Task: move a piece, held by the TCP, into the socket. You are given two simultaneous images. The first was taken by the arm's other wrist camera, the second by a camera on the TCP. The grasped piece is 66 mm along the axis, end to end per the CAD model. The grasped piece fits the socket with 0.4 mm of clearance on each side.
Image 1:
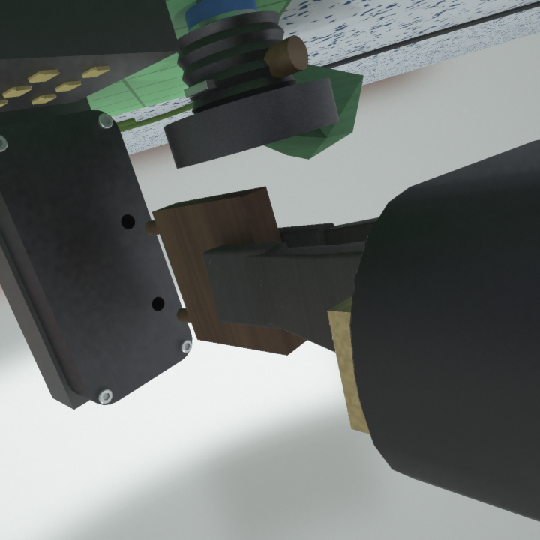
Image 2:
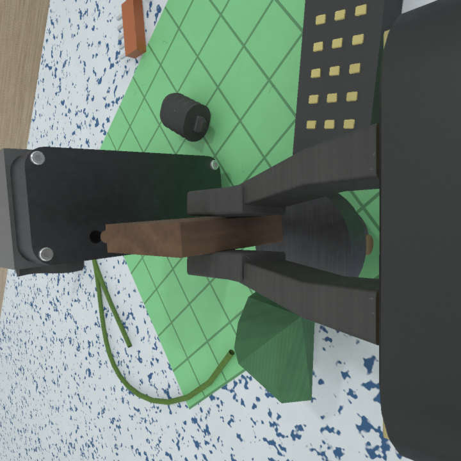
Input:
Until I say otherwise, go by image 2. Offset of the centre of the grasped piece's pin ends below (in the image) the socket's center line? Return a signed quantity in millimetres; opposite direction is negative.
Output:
-0.2
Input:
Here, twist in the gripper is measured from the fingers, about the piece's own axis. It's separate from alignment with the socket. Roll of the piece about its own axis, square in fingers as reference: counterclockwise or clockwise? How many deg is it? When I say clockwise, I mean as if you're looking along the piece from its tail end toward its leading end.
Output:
counterclockwise, 5 degrees
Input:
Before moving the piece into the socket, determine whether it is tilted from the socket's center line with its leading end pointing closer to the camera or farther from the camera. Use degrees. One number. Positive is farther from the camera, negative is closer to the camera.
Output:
0
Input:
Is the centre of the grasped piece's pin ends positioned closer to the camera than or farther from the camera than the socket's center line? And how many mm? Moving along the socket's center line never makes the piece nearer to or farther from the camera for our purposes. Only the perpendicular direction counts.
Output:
closer, 3.7 mm
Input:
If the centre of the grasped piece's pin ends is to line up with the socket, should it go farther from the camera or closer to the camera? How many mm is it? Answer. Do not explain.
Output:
farther, 3.7 mm
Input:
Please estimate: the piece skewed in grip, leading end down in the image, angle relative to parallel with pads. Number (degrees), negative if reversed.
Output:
0
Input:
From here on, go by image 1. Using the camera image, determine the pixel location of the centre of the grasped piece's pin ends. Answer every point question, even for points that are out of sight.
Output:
[166, 272]
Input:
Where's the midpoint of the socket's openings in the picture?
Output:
[143, 263]
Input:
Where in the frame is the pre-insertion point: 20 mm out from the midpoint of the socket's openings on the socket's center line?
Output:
[167, 263]
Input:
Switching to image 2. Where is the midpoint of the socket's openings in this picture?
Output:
[131, 233]
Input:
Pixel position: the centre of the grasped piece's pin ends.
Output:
[142, 232]
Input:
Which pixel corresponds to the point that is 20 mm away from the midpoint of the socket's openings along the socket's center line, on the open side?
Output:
[151, 233]
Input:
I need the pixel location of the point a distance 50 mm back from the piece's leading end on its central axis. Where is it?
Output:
[210, 233]
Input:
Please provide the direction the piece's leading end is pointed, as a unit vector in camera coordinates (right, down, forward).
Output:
[-0.70, 0.00, 0.72]
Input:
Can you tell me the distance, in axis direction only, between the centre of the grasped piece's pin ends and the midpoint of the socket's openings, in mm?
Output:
17.6 mm
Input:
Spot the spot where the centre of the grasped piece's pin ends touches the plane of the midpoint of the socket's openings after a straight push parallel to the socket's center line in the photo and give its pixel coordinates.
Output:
[124, 233]
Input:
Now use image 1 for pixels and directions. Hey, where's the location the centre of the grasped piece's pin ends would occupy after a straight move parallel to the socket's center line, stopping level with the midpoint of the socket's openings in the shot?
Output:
[145, 271]
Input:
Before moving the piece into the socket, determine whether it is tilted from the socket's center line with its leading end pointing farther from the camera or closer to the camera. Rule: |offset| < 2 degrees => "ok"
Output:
ok
